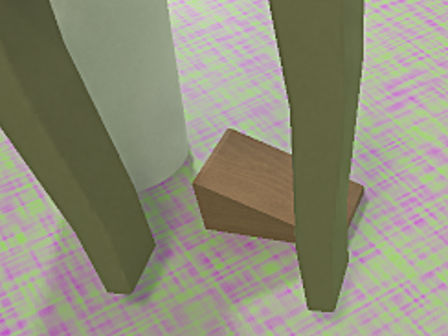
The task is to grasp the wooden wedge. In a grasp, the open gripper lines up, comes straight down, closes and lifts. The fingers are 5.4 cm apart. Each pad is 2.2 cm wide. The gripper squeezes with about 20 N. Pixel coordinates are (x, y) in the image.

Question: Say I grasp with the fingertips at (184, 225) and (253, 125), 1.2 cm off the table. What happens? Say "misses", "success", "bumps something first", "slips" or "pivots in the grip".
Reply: success
